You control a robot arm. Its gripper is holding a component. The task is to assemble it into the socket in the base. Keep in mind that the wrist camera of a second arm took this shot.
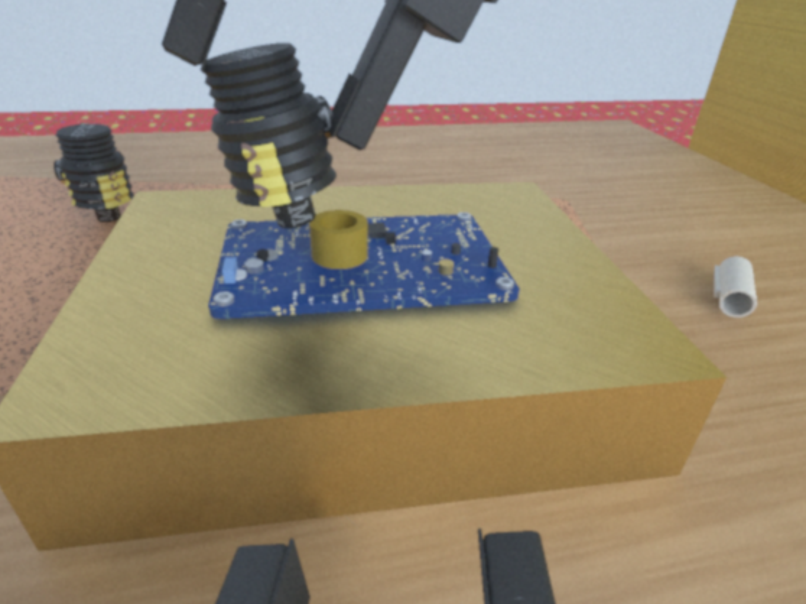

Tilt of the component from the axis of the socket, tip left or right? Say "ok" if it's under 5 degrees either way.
right
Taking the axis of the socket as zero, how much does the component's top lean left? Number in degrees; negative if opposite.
11
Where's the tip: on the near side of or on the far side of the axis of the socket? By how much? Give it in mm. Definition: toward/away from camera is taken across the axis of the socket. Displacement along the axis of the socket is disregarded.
near side, 7 mm
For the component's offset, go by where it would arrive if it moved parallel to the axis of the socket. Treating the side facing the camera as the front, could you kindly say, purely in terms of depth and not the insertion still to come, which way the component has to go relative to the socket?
Toward the back
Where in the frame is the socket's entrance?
[338, 221]
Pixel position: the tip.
[297, 220]
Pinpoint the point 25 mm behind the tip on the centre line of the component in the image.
[278, 157]
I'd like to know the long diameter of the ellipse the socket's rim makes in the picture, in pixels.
38 px
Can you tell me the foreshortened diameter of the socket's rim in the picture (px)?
16 px
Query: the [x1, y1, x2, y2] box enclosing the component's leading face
[278, 212, 315, 228]
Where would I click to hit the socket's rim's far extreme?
[337, 213]
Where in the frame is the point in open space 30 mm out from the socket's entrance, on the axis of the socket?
[335, 146]
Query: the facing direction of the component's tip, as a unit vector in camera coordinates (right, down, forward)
[0.16, 0.81, 0.57]
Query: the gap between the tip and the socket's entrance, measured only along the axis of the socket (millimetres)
4 mm
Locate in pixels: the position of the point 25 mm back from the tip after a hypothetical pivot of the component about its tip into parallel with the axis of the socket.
[291, 155]
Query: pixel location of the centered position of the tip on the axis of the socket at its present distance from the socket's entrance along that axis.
[338, 212]
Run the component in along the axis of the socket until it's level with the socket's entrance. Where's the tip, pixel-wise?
[297, 229]
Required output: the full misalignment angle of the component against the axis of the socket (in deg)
11 degrees
